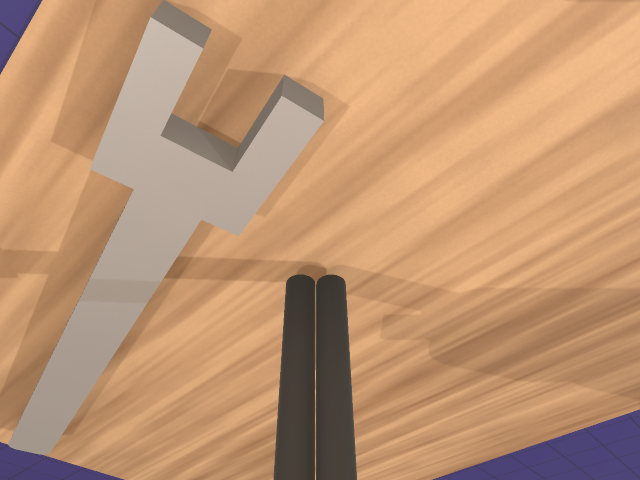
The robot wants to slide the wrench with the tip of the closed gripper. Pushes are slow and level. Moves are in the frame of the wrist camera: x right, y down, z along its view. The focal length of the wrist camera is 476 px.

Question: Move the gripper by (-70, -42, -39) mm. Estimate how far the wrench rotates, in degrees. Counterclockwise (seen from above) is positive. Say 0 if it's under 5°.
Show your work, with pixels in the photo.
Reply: The push goes from (315, 282) to (1, 111).
In the photo, it goes mostly left.
The center of mass is at (108, 306).
The push's line passes above the center of mass.
Pushing left, above the center of mass, turns it counterclockwise.
Answer: 27
